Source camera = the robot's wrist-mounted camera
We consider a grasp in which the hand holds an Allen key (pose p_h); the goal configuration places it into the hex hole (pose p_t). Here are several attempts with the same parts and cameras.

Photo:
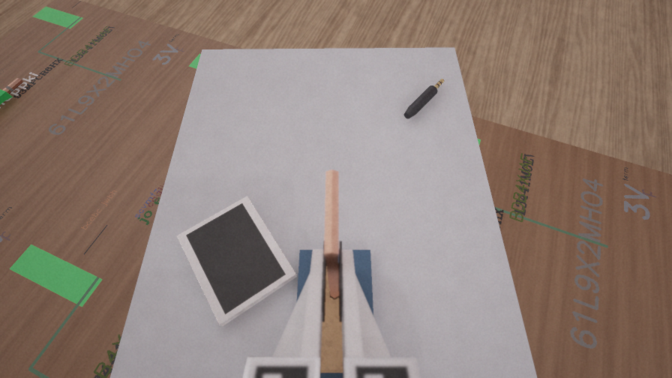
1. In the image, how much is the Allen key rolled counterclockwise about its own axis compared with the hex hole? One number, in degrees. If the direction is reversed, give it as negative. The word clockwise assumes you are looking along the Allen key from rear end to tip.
0
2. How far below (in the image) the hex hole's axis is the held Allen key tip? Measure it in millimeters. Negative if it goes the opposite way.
0
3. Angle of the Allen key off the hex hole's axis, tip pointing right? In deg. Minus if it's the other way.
0

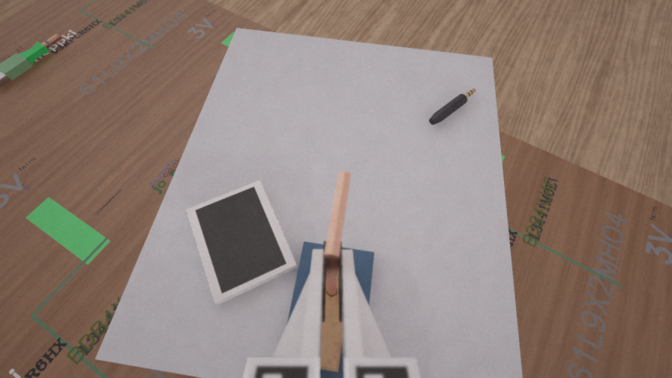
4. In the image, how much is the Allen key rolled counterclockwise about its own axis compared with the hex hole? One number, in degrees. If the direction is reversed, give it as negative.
0
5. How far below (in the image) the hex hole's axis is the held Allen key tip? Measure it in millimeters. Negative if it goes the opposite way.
0
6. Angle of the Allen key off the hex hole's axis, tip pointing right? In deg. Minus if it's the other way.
0

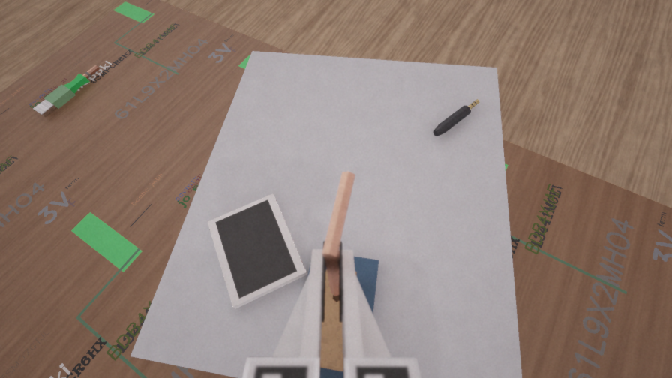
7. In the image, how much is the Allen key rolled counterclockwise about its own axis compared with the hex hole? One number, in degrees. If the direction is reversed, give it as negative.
-3
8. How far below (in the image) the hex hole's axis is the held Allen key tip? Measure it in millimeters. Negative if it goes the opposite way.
0
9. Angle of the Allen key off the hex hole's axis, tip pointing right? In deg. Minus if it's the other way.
-2

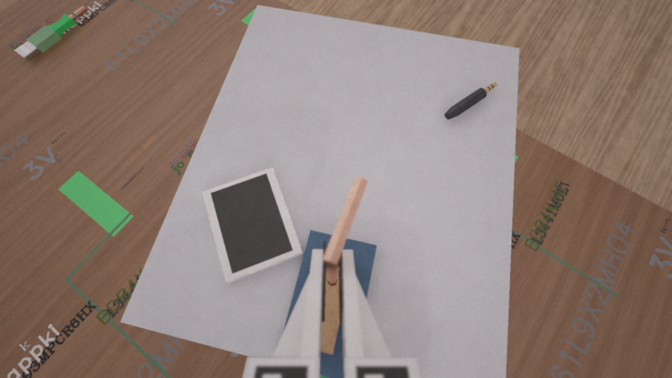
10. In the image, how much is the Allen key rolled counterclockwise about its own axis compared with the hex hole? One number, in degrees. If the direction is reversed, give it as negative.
-8
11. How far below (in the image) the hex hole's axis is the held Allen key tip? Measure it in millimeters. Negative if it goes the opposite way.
0
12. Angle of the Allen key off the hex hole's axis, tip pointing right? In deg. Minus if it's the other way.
-1

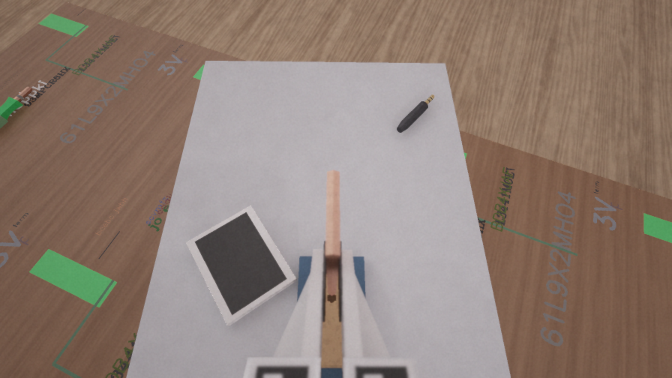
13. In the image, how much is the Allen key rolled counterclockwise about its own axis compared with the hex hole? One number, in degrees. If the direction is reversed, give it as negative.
0
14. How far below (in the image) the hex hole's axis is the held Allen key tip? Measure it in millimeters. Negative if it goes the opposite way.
0
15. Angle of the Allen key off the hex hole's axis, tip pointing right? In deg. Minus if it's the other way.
0

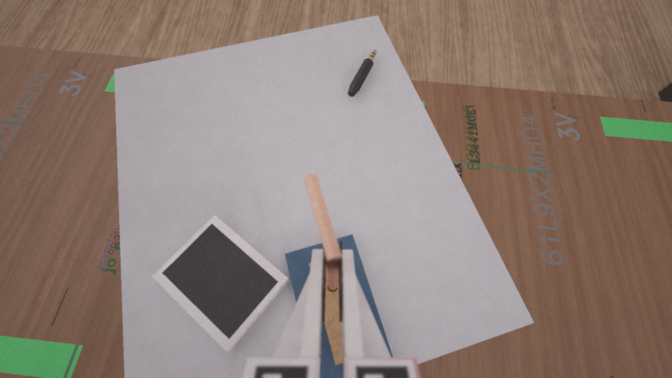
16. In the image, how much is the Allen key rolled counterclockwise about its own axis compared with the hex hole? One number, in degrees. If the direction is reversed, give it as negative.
0
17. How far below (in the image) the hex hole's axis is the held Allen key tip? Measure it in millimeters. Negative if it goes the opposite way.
0
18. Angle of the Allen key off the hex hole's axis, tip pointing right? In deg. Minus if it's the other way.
0

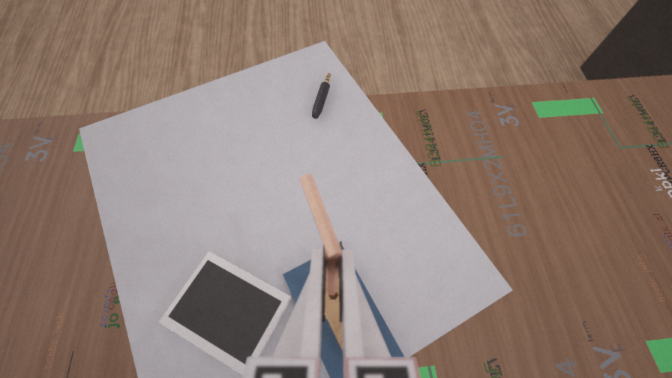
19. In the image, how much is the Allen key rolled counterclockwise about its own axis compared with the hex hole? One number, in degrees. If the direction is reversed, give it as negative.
-8
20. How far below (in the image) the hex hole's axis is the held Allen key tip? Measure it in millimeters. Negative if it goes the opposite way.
1
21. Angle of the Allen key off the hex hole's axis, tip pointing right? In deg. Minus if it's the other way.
0

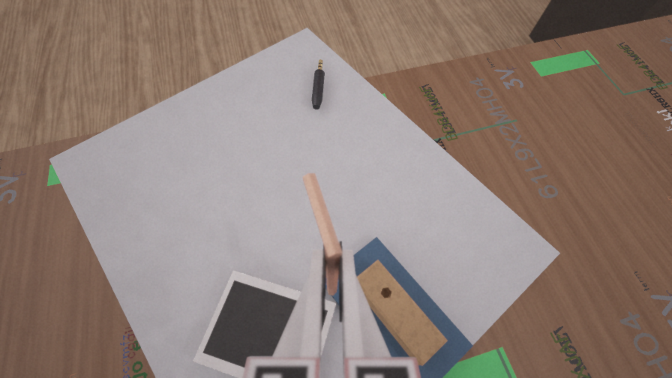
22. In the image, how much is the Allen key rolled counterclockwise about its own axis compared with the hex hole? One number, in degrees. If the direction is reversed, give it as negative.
-20
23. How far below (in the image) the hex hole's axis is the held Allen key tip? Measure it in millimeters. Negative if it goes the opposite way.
-1
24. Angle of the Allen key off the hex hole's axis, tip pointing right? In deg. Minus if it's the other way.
0
